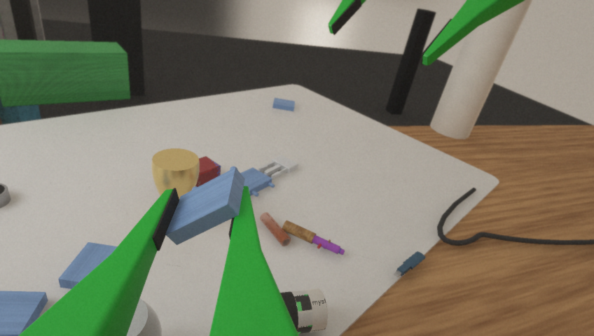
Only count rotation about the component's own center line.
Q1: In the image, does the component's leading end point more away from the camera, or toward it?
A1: away
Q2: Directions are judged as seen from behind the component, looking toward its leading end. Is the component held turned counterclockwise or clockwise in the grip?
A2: counterclockwise
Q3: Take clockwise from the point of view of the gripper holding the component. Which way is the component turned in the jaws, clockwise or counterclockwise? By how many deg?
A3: 27.9° counterclockwise
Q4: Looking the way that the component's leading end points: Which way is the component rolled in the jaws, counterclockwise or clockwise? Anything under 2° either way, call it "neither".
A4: counterclockwise
